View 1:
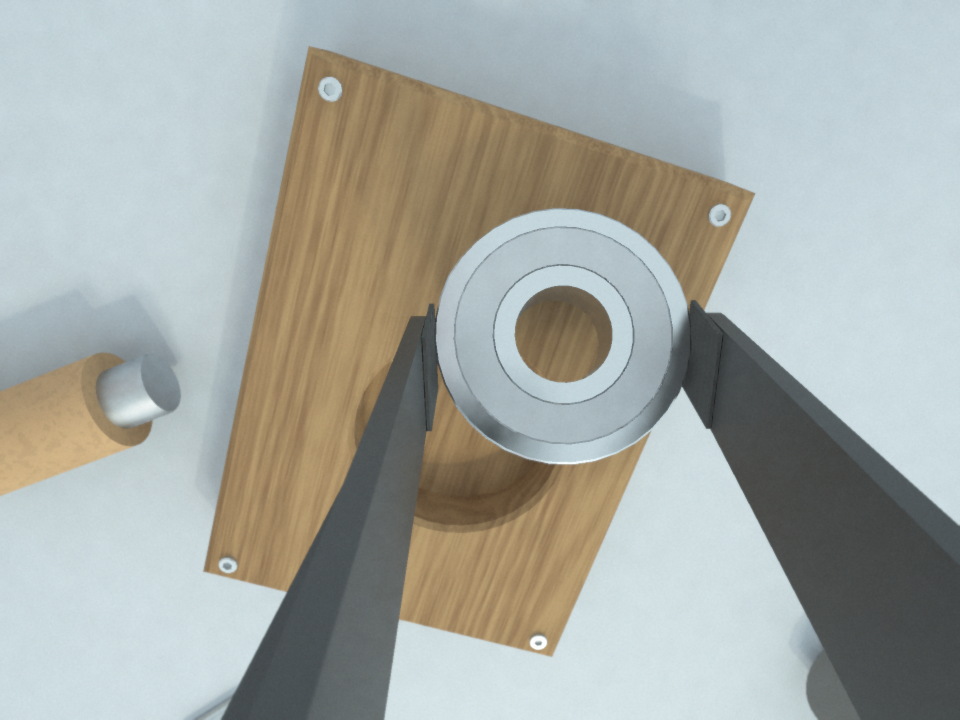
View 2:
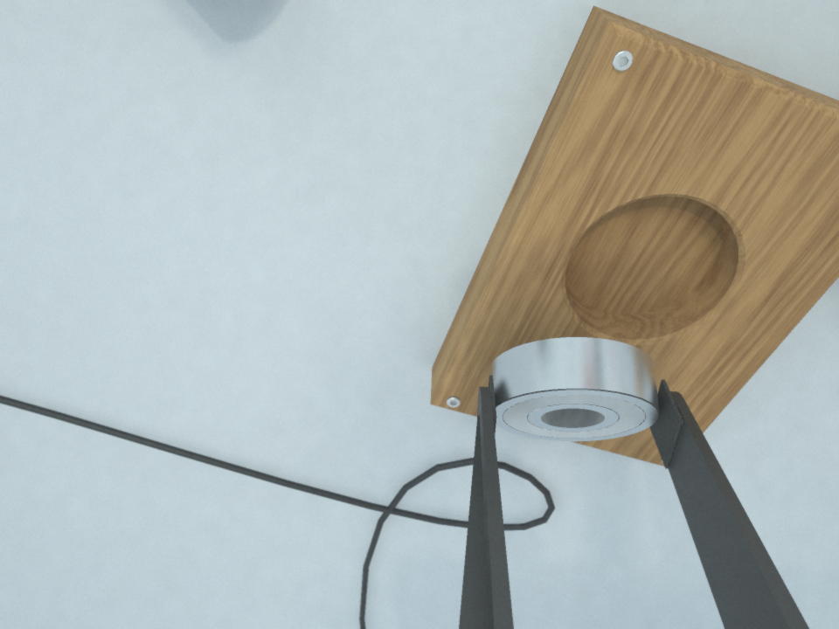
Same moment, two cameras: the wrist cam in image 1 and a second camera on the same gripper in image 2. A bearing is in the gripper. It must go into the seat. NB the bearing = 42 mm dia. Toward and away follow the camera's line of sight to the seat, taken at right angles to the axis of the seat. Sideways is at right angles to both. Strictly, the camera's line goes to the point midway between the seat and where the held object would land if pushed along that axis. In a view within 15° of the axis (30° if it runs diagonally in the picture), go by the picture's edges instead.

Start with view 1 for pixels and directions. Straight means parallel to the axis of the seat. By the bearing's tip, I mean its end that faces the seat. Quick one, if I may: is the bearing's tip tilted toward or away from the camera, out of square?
Away
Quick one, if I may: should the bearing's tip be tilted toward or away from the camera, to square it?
Toward
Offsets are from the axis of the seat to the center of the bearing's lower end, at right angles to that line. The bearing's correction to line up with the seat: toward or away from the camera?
Away
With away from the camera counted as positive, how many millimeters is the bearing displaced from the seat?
-23.3 mm
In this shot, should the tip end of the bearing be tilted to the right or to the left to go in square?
It should be tilted to the right.
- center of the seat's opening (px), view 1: (457, 440)
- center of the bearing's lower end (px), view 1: (554, 343)
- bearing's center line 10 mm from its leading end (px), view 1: (561, 336)
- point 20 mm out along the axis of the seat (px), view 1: (453, 491)
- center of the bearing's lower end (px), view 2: (570, 371)
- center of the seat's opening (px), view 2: (651, 275)
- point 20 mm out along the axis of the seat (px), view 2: (673, 323)
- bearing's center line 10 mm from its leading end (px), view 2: (571, 407)
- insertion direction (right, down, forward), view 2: [0.04, -0.59, 0.81]
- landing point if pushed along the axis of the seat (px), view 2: (565, 348)
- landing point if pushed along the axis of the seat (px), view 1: (549, 327)
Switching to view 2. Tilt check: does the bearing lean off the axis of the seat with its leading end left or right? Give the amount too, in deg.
12 degrees right
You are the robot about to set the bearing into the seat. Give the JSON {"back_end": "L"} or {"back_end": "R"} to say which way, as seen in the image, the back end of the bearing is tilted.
{"back_end": "L"}
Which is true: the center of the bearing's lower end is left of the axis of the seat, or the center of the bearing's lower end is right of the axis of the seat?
left
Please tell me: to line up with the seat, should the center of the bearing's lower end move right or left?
right
